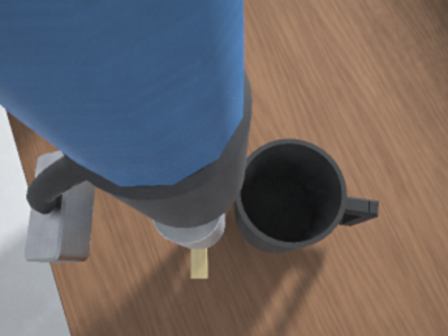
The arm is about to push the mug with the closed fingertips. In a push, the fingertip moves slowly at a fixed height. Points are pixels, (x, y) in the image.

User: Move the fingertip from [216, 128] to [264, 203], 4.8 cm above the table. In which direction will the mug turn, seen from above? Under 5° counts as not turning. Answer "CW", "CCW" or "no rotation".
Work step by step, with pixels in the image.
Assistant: In the image, it goes mostly down.
The center of mass is at [287, 206].
The push's line passes left of the center of mass.
Pushing down, left of the center of mass, turns it counterclockwise.
Answer: CCW
